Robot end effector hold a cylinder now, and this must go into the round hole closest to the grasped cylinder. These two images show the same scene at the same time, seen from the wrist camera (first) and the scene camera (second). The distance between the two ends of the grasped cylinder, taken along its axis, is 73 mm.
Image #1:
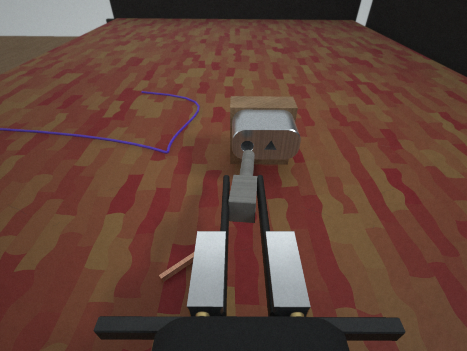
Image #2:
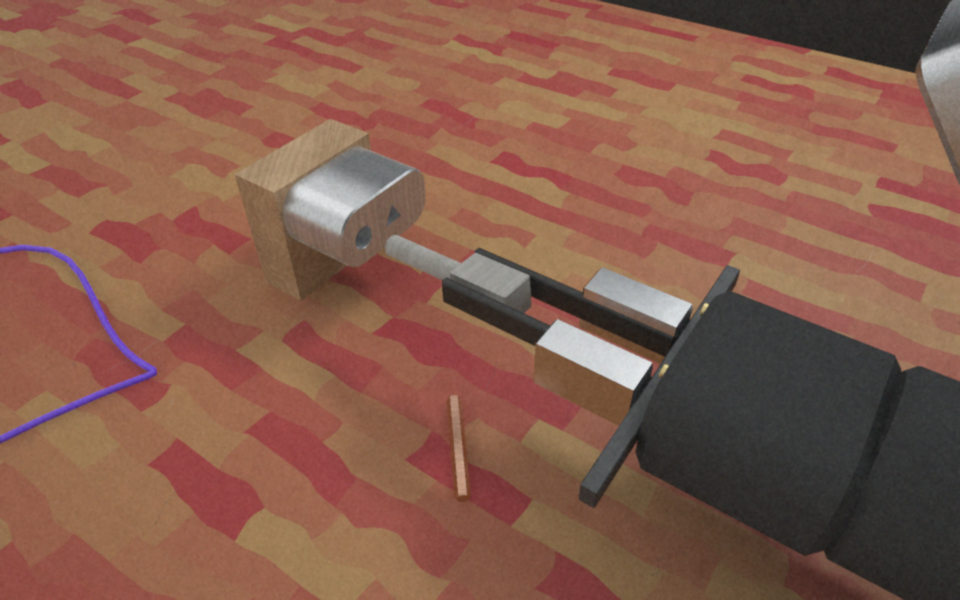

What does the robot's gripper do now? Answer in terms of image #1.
Swing the cylinder's rear end 5.0 deg right and 7.1 deg to the far side, pivoting on its tip. Move the cylinder 1 mm left and 3 mm to the far side. Then slide it straight in.
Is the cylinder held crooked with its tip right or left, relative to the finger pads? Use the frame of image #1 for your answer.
Right
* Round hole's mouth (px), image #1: [247, 146]
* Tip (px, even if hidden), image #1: [248, 154]
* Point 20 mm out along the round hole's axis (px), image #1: [248, 159]
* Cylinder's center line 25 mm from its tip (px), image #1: [246, 170]
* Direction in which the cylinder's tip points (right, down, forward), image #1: [0.10, -0.54, 0.83]
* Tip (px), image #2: [391, 244]
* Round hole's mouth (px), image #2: [364, 237]
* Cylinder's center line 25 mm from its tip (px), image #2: [431, 262]
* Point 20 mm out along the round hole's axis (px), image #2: [397, 253]
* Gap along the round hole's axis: 16 mm
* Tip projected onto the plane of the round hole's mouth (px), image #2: [364, 232]
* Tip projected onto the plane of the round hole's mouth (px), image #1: [247, 143]
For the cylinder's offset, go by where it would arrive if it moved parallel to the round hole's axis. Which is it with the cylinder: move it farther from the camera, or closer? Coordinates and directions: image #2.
Move it farther from the camera, 2 mm.
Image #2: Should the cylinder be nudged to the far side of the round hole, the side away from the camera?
Yes
